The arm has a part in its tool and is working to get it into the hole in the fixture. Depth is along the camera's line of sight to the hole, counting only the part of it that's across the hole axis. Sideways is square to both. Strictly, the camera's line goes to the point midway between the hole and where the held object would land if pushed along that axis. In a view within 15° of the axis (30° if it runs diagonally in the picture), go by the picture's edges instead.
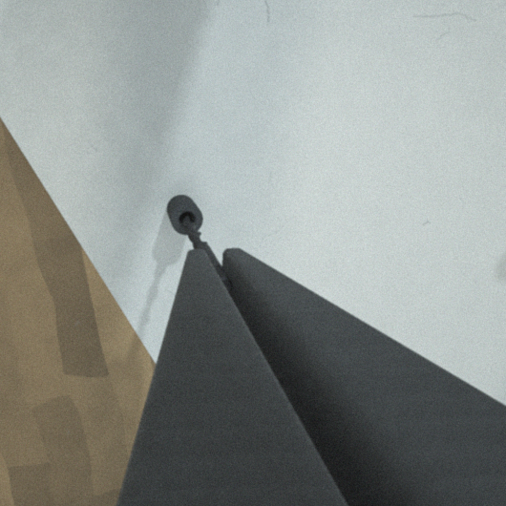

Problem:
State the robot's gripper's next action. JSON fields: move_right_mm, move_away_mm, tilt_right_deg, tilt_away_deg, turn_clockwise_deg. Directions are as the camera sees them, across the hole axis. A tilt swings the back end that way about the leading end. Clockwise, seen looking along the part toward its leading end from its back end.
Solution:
{"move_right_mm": 0.3, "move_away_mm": -0.1, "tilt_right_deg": 0, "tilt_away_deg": 0, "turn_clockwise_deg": 0}
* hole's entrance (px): [187, 219]
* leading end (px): [187, 221]
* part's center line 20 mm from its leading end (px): [194, 234]
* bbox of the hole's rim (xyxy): [179, 211, 195, 227]
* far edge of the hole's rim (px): [190, 226]
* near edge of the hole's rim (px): [183, 212]
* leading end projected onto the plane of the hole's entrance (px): [186, 220]
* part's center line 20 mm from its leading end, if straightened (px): [194, 234]
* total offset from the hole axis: 0.3 mm
